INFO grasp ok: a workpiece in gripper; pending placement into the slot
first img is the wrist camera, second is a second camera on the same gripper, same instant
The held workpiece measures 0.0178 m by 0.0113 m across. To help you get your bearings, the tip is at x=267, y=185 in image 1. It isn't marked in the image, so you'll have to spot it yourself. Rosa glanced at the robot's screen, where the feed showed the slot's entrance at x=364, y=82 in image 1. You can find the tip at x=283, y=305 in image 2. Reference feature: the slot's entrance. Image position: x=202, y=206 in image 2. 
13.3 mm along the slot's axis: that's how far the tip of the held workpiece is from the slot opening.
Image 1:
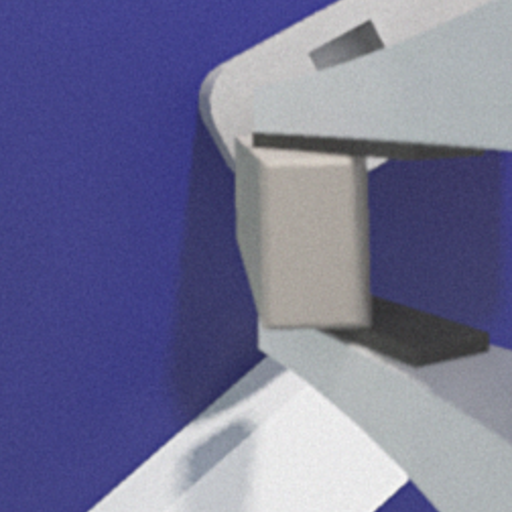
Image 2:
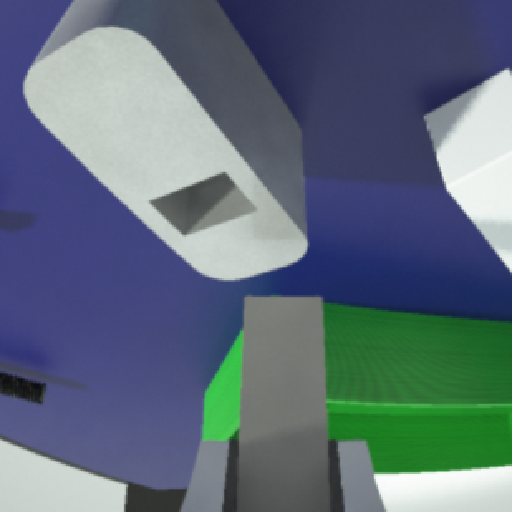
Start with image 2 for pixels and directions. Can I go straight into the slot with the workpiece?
No. Swing the workpiece's rear end 3.2° towards the camera, pivoting on its tip. Twist it 27.4° counterclockwise, as seen from its rear end. Move the workpiece 20 mm left and 20 mm towards the camera. Then push it straight in.
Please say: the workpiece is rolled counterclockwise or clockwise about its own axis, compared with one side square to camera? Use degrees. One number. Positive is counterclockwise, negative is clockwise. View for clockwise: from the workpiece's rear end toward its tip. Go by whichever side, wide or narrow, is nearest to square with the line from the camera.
0.0
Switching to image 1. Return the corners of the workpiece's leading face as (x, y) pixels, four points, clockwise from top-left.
x=238, y=139, x=294, y=138, x=296, y=231, x=240, y=232
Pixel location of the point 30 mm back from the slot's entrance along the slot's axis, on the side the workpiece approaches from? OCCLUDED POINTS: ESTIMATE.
x=413, y=80
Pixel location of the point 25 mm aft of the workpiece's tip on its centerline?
x=282, y=203
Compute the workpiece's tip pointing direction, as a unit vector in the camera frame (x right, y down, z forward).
[-0.03, 0.02, 1.00]
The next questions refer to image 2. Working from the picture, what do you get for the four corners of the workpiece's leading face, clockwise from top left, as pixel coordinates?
x=247, y=296, x=318, y=296, x=316, y=314, x=250, y=314
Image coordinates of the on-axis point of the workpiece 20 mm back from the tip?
x=283, y=384
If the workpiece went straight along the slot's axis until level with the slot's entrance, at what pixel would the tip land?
x=282, y=260
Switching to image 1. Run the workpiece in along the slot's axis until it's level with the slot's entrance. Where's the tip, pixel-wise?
x=257, y=177
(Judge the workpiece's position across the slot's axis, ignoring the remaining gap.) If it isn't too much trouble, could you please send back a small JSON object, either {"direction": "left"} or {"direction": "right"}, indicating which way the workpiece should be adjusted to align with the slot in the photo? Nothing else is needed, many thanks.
{"direction": "right"}
